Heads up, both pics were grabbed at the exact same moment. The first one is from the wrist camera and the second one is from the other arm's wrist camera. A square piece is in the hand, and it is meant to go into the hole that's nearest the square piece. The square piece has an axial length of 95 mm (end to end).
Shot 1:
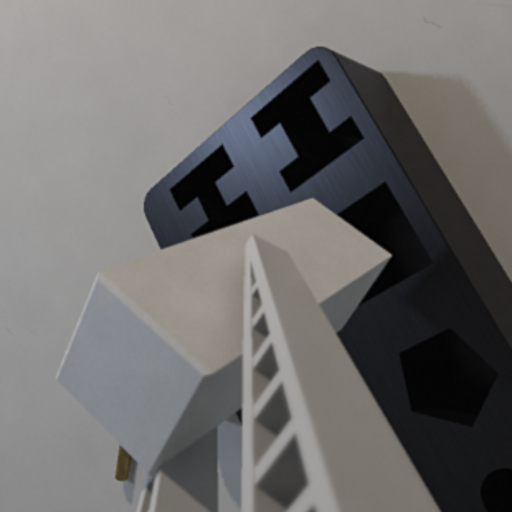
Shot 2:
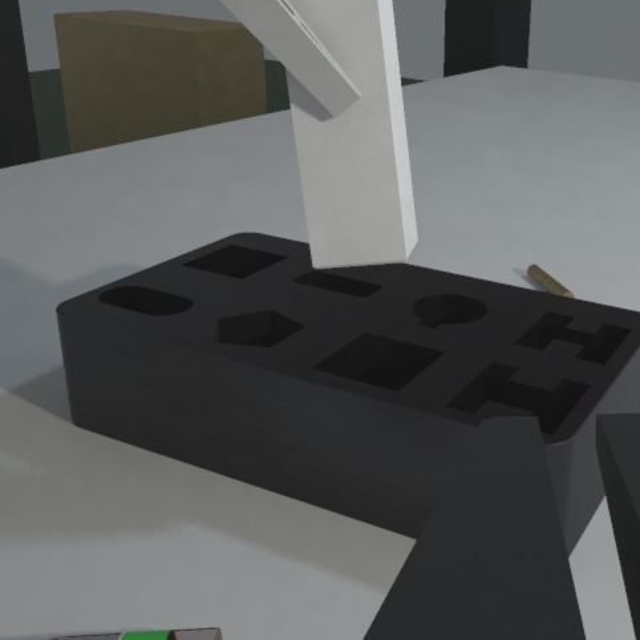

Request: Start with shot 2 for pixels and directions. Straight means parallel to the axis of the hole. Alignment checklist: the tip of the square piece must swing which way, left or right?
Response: left
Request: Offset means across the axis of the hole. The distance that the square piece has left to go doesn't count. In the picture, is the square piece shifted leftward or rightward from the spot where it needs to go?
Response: It's shifted leftward.
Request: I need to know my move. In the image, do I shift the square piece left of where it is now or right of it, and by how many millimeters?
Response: Right of it, 3.9 mm
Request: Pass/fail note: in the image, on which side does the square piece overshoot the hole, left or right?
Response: Left
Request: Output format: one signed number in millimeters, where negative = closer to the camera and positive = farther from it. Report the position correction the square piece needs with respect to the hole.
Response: -2.7
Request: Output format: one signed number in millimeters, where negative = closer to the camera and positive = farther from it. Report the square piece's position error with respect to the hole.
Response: 2.7
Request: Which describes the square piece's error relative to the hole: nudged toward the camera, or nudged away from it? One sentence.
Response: It's nudged away from the camera.
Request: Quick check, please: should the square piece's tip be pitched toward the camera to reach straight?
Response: No
